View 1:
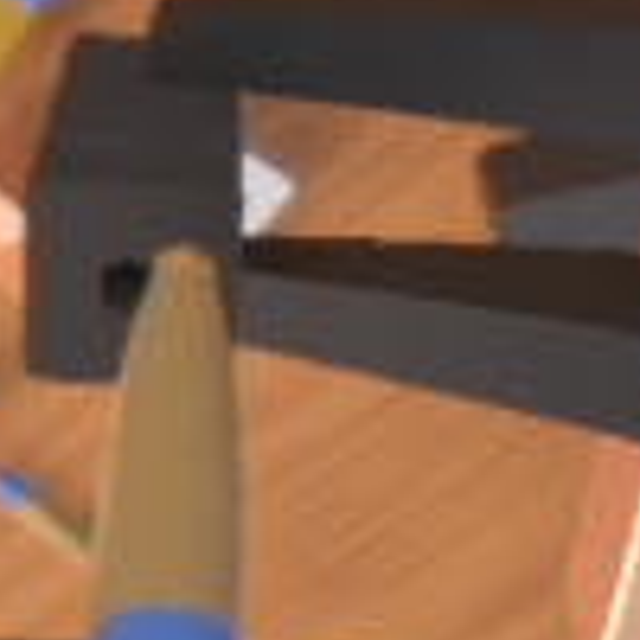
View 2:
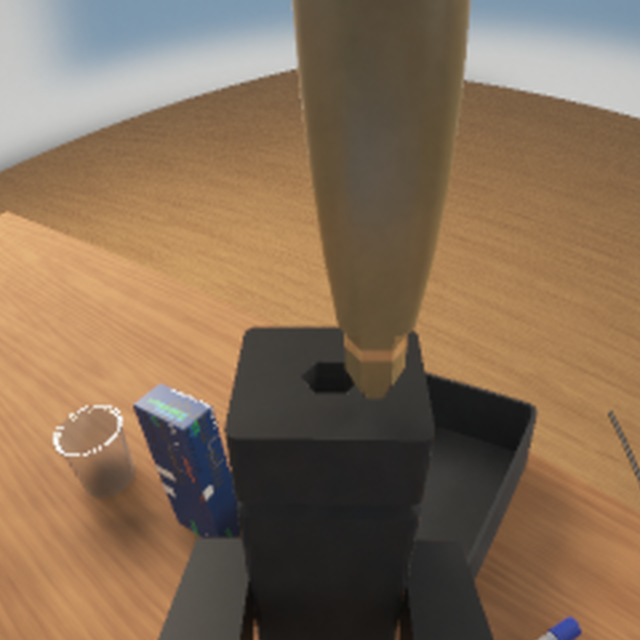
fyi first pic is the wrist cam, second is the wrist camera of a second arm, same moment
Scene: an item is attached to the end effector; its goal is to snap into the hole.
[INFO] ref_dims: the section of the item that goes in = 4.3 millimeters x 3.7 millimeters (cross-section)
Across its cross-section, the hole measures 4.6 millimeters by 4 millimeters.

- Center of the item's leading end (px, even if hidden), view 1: [184, 257]
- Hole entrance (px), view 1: [130, 288]
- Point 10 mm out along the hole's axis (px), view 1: [122, 361]
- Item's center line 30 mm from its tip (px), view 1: [168, 543]
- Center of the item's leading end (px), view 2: [374, 390]
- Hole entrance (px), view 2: [330, 376]
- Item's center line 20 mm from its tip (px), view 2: [380, 114]
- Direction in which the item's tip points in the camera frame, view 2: [0.03, 0.68, 0.73]
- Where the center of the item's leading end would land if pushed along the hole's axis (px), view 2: [373, 405]
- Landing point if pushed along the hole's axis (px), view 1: [184, 248]

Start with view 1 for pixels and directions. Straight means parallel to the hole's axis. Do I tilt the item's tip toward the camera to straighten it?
No.

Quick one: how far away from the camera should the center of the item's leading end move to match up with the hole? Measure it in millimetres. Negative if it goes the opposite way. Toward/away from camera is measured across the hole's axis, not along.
+3.3

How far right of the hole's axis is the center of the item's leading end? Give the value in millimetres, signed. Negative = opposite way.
+3.3

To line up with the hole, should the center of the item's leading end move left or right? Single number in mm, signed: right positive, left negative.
-3.3

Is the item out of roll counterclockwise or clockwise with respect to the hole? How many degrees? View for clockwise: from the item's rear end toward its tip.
0 degrees

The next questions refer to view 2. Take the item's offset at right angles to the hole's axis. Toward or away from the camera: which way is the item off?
Toward the camera

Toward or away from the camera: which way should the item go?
Away from the camera

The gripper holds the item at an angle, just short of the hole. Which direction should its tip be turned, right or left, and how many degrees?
Left, 2 degrees

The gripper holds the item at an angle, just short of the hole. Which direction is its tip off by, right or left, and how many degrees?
Right, 2 degrees

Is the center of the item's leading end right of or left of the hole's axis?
Right

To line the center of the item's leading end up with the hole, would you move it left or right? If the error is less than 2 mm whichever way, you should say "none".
Left
